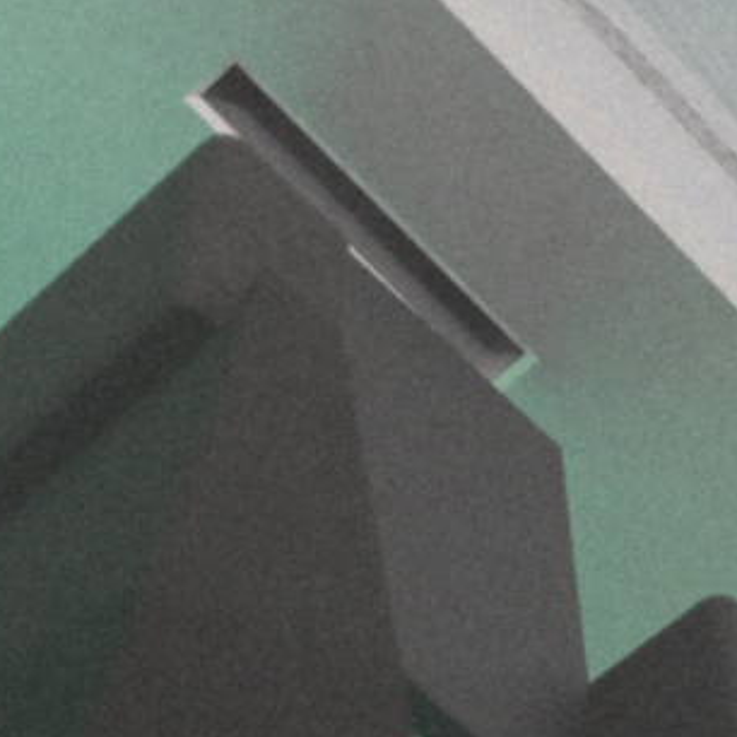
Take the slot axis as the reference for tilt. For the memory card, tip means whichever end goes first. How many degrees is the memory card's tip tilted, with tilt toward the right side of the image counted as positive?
-4.1°
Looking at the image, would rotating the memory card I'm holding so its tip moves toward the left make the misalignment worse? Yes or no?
Yes
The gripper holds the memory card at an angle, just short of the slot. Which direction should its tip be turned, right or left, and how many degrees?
Right, 4.1 degrees
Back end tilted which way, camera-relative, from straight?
Away from the camera.
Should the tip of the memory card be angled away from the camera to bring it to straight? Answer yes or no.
yes
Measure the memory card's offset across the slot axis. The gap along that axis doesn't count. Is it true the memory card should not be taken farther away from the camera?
Yes
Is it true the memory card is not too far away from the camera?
No
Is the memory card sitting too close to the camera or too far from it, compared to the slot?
Too far
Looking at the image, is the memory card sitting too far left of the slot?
No
